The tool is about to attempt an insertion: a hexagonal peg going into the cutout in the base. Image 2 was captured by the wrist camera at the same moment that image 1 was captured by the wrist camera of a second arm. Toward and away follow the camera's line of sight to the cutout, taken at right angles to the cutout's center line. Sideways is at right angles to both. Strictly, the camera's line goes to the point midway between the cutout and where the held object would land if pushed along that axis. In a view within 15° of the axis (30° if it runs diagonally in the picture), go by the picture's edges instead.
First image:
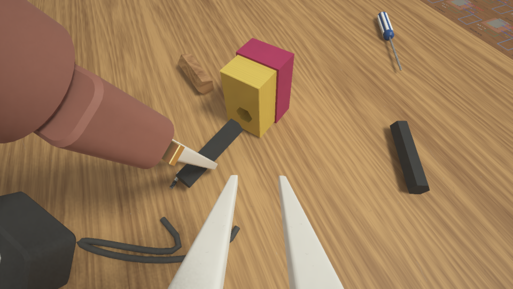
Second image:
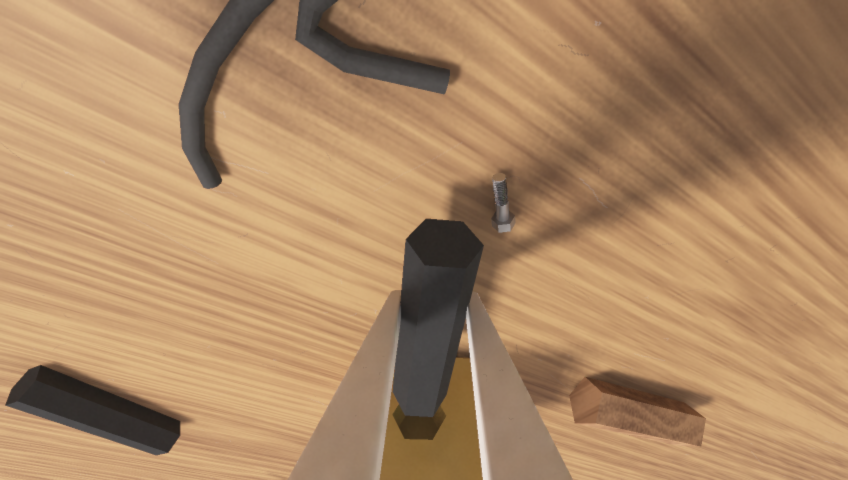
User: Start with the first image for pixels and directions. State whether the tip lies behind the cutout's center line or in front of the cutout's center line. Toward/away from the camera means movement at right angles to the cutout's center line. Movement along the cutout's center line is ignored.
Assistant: behind
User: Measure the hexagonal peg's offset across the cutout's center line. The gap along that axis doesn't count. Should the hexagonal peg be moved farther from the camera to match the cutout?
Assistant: No
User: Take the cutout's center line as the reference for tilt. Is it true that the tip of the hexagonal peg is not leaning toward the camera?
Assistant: No
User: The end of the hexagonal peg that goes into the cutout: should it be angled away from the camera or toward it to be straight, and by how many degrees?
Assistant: Away from the camera, 6°
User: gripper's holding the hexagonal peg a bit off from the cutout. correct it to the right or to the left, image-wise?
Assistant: to the left
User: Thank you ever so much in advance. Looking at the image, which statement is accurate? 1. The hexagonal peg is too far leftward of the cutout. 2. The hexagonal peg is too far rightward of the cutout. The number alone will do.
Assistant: 2
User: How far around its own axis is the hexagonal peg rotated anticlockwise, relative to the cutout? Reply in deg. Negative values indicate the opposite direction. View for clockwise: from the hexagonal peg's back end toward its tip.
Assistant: 0
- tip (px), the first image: (236, 125)
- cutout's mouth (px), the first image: (244, 115)
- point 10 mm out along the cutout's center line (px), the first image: (238, 120)
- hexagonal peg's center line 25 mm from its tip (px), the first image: (220, 141)
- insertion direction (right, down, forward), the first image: [0.57, -0.67, 0.47]
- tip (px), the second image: (419, 393)
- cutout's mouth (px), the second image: (419, 415)
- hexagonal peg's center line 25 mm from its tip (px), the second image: (425, 358)
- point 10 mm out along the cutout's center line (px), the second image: (419, 405)
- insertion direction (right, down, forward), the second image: [-0.05, 0.67, 0.74]
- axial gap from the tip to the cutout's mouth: 16 mm
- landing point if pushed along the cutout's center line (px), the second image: (418, 409)
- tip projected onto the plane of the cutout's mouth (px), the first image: (244, 116)
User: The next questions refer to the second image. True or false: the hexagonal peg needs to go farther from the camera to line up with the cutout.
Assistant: False
